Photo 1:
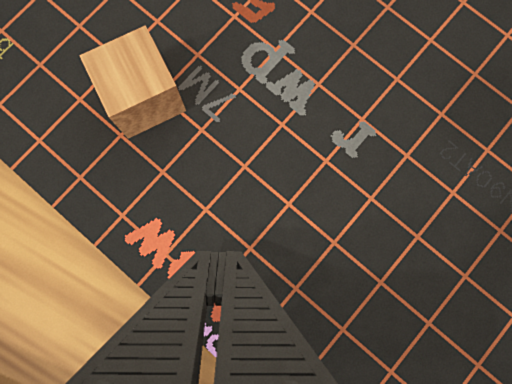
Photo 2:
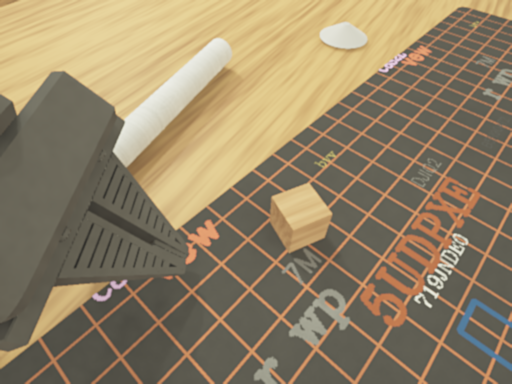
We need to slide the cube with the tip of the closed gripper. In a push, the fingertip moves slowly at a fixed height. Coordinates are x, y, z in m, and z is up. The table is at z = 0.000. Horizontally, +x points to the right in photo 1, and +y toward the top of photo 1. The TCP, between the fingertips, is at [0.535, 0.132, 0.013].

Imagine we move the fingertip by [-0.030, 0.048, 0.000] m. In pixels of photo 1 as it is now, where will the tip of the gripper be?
[123, 101]

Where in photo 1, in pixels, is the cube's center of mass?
[136, 85]

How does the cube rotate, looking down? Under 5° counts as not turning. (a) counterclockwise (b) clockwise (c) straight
b

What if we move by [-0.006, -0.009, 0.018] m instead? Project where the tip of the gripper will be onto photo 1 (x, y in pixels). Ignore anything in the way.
[188, 288]

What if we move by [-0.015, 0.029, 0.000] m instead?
[170, 159]
